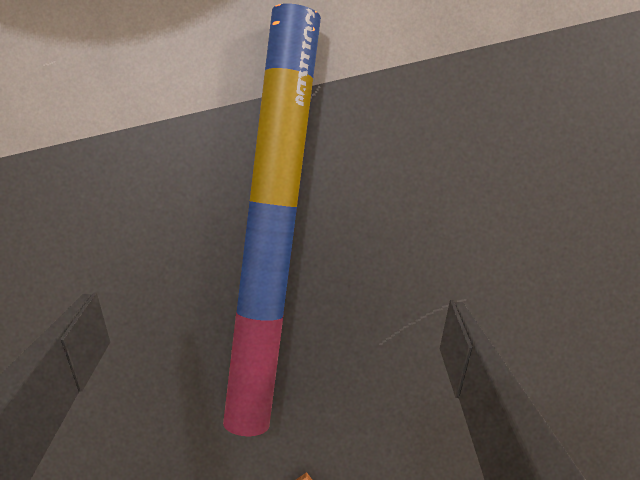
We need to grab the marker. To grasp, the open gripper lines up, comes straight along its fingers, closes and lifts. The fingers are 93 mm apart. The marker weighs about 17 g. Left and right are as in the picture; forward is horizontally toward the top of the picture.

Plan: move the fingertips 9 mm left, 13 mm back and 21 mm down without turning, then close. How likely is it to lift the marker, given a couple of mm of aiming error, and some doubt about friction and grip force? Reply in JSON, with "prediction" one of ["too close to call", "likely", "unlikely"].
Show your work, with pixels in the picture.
Open fingertips: (107, 339) and (396, 344)
Their height above the table: 19 mm
Way in: clear.
The fingers overlap it by 1 mm from their tips.
They meet a corner or a slope.
That's too steep for friction to hold.
Answer: {"prediction": "unlikely"}

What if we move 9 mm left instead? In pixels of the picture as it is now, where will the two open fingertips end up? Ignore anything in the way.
(70, 318) and (411, 325)
